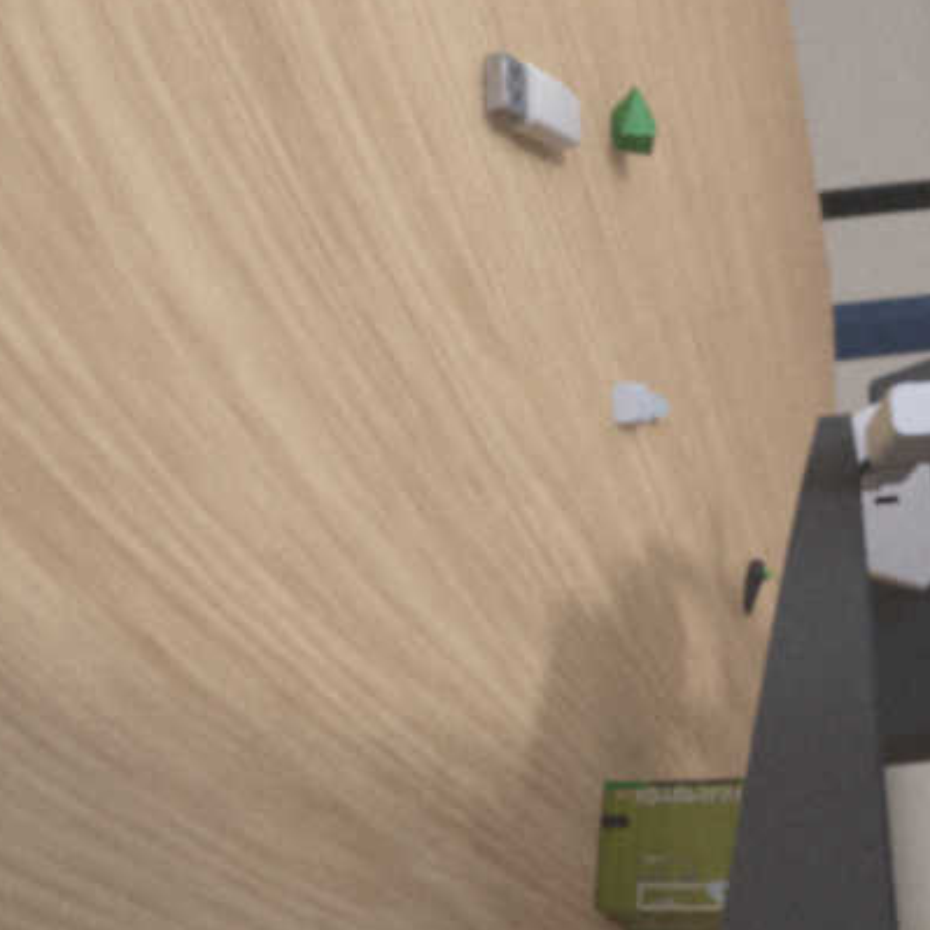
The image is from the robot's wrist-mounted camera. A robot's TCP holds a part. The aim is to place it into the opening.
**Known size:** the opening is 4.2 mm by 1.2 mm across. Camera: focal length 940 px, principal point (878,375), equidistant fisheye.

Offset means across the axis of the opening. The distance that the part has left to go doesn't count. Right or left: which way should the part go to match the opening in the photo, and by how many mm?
Right, 2.4 mm

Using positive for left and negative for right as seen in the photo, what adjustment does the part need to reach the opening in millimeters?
-2.4 mm

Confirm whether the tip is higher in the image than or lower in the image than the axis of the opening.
Lower

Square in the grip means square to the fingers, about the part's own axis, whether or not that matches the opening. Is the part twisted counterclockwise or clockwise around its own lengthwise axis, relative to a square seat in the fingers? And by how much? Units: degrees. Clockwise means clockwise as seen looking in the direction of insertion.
Can't tell exactly from this view: probably between 19 degrees clockwise and 9 degrees counterclockwise. I'd look again from closer, or from another side.

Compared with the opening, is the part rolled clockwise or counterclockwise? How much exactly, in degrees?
Unclear from this view: probably between 10 degrees clockwise and 18 degrees counterclockwise. I'd look again from closer, or from another side.

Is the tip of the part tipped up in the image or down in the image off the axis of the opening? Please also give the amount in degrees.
Down, 2 degrees

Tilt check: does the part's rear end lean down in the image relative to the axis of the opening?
No

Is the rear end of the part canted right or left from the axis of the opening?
Right

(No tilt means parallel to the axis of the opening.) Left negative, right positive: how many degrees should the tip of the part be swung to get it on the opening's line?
12°
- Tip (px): (867,489)
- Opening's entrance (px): (886,500)
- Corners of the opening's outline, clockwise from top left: (874,498), (897,495), (898,502), (875,504)
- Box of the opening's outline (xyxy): [874, 495, 898, 504]
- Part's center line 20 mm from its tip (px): (890,463)
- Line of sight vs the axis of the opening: 8 degrees
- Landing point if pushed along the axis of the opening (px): (873,507)
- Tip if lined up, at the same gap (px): (883,481)
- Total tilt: 12 degrees
